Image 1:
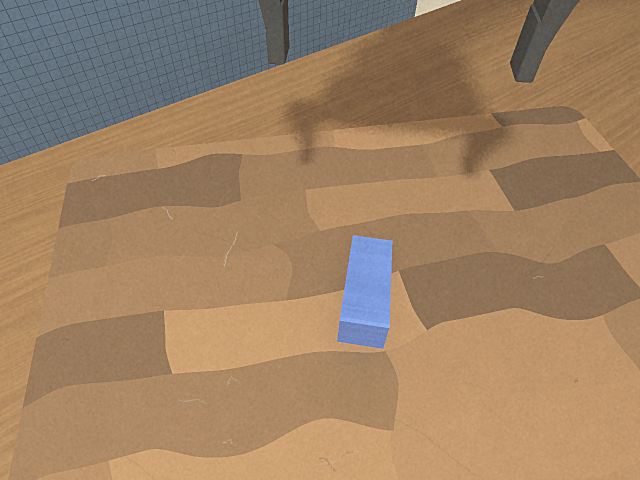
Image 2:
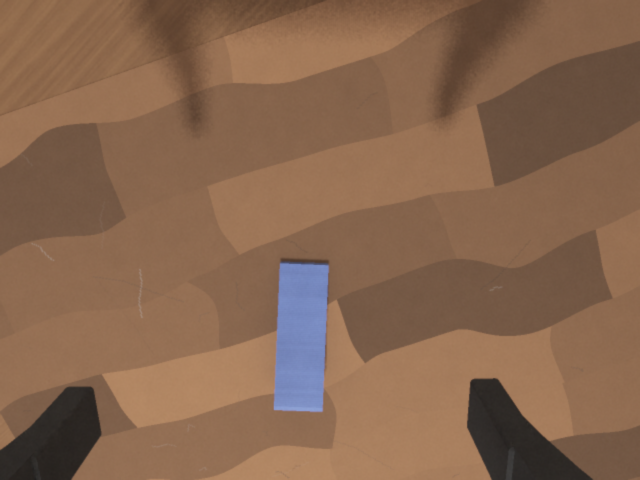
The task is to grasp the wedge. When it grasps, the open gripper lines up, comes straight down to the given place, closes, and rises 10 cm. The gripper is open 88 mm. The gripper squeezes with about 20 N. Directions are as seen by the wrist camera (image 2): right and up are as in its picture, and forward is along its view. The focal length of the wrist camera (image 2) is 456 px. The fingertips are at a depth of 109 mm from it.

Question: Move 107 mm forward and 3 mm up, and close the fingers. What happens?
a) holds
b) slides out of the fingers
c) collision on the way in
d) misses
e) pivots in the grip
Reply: a

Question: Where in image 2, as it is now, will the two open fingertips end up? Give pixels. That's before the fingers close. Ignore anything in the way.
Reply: (207, 320) and (393, 316)
